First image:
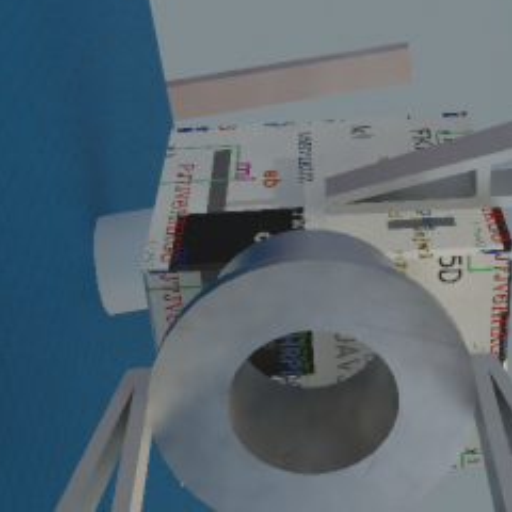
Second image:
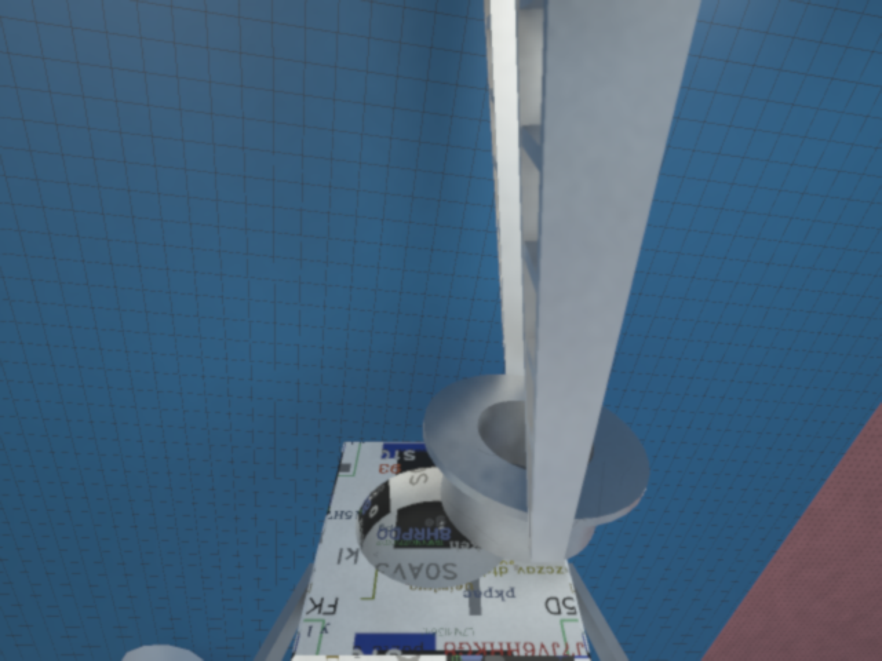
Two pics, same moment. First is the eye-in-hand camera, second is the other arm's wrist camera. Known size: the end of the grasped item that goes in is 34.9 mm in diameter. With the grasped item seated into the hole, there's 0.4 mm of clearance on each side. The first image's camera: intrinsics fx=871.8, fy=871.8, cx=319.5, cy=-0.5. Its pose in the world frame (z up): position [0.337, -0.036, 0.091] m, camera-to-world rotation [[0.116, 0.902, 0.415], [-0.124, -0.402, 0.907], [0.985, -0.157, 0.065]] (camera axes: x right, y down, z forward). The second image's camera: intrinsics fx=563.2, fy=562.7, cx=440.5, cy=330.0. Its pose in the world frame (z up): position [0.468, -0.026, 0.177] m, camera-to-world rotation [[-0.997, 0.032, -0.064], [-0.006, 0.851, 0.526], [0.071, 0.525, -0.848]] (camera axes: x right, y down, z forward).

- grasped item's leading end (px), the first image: [310, 323]
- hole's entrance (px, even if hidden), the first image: [325, 382]
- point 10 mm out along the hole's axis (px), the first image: [328, 431]
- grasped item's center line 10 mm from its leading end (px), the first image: [312, 365]
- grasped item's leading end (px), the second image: [517, 499]
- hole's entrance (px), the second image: [435, 520]
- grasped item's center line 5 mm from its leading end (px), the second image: [521, 482]
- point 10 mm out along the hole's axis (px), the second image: [435, 486]
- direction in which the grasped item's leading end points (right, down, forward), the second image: [-0.15, 0.88, 0.45]
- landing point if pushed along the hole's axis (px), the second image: [515, 514]
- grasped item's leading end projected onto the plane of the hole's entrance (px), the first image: [310, 304]
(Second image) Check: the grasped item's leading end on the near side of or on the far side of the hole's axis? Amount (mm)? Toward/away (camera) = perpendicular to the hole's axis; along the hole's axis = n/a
3 mm to the far side
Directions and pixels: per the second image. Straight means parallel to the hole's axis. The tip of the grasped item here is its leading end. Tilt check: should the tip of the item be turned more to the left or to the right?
right
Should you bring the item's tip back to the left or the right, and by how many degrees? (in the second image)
The right, 9°
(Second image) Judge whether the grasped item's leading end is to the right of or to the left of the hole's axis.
right
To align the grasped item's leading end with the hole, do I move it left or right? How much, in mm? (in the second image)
18 mm left
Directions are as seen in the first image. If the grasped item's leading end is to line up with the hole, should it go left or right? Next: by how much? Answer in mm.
2 mm right
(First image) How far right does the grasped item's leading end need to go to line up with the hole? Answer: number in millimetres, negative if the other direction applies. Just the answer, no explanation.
2
